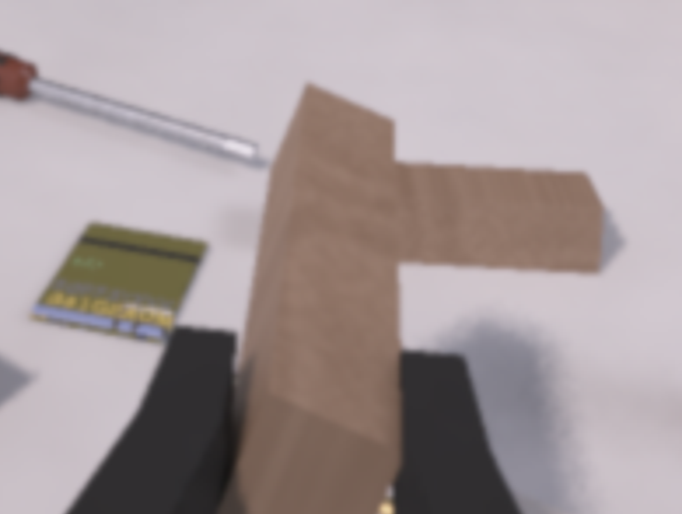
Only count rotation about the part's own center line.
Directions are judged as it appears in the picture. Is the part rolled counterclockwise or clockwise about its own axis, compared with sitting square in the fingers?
clockwise
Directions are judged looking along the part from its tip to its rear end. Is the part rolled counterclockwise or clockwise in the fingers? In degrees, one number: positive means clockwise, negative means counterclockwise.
-18.6
